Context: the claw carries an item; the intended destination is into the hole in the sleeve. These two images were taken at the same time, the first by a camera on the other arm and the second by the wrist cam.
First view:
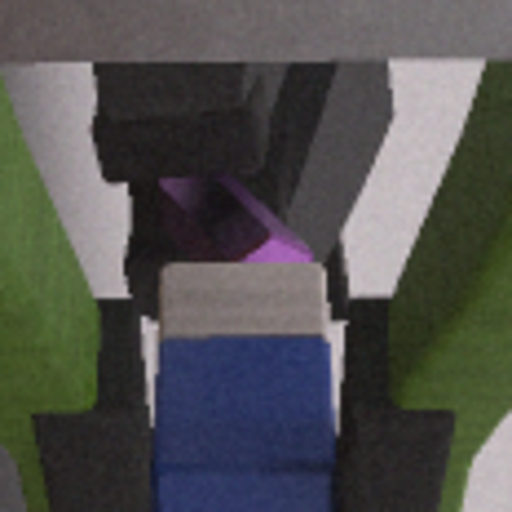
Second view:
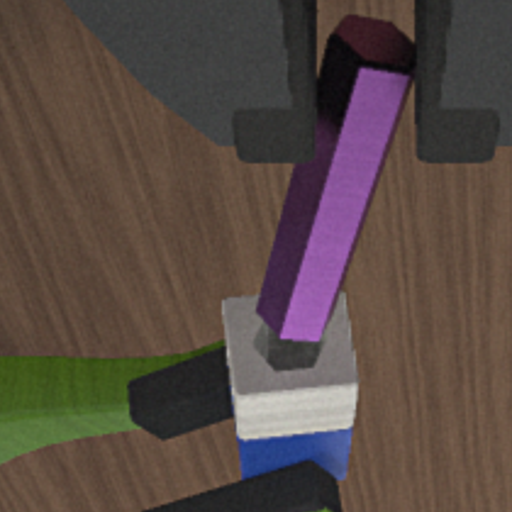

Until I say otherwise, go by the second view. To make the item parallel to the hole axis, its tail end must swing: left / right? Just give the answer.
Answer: left
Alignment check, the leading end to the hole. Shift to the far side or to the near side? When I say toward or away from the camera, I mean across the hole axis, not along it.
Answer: far side
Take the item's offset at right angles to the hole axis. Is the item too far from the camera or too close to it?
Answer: Too close to the camera, by 2.7 mm.
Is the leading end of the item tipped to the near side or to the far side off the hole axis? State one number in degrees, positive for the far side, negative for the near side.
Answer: -16
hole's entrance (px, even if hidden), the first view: (243, 339)
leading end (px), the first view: (273, 281)
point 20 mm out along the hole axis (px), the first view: (242, 224)
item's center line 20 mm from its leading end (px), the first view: (223, 228)
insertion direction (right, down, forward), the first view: [0.00, 0.69, -0.72]
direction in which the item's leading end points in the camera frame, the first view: [0.24, 0.46, -0.85]
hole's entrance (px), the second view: (289, 340)
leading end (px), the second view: (292, 318)
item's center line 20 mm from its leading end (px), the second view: (339, 165)
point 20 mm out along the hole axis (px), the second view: (290, 240)
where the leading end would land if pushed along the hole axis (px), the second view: (292, 360)
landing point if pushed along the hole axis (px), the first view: (275, 338)
